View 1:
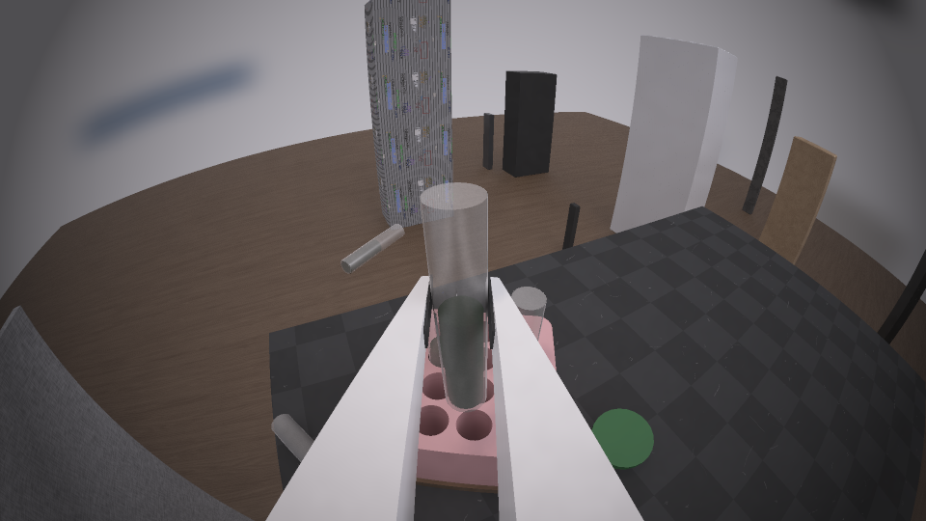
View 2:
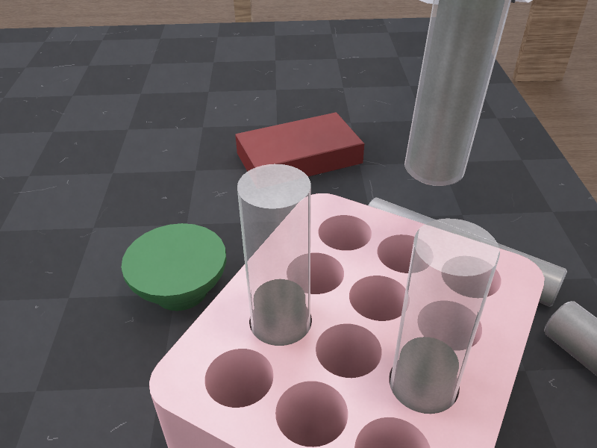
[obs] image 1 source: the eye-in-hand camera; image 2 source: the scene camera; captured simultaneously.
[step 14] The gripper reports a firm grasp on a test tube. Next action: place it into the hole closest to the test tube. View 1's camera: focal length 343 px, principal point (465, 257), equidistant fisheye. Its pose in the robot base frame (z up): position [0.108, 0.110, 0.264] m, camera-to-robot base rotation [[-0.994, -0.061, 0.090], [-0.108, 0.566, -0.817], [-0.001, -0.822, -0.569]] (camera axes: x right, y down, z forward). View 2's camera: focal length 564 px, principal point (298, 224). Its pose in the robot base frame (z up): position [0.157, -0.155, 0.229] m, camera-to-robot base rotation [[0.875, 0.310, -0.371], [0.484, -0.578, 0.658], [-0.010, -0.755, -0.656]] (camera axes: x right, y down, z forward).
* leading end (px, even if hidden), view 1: (466, 396)
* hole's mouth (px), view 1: (474, 424)
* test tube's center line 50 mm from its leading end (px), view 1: (461, 330)
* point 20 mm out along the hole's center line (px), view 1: (474, 409)
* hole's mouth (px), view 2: (405, 253)
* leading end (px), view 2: (433, 169)
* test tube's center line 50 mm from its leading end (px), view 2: (463, 35)
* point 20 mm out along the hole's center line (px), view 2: (411, 215)
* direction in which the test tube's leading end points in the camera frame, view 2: [-0.02, 0.74, 0.67]
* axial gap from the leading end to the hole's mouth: 40 mm
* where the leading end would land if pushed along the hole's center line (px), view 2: (419, 250)
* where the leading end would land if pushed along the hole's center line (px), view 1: (466, 429)

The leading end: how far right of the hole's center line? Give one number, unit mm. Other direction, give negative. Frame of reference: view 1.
-5

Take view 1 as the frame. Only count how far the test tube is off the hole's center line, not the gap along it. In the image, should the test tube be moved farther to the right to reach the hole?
Yes

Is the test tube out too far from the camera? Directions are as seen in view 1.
No

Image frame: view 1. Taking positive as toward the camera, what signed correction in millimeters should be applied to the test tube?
-4 mm

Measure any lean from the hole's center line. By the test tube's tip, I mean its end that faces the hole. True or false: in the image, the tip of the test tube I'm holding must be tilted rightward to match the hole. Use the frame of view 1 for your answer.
False

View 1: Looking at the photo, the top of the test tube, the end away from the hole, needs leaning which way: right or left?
right
